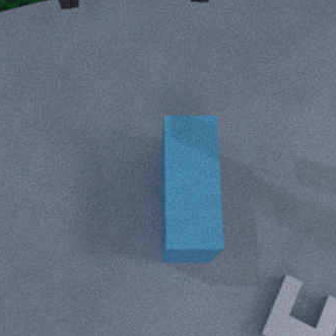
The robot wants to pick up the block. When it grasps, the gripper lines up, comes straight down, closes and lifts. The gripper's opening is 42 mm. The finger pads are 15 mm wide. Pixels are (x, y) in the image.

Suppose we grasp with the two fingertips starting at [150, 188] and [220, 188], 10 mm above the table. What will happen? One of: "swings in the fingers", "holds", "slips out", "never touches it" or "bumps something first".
holds
